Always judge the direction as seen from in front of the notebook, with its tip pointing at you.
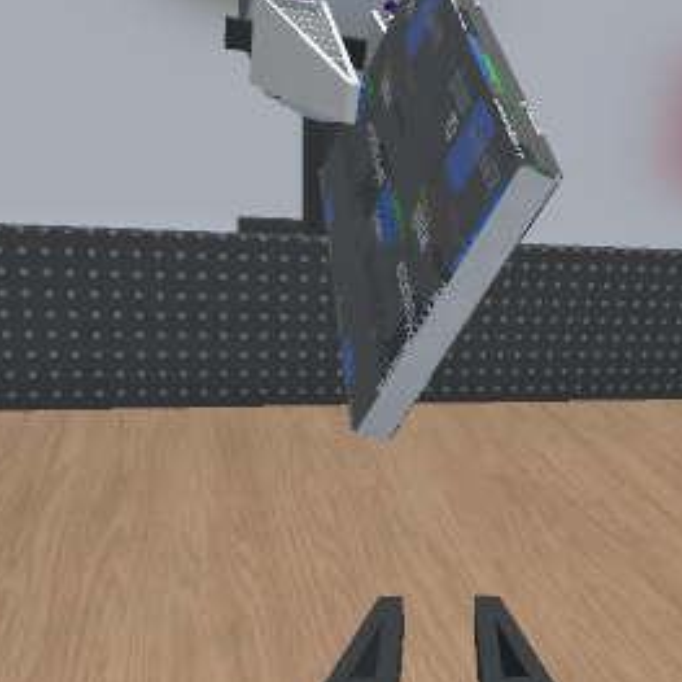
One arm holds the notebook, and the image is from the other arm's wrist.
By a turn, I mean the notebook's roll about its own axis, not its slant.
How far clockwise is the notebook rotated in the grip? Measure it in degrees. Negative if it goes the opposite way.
+16
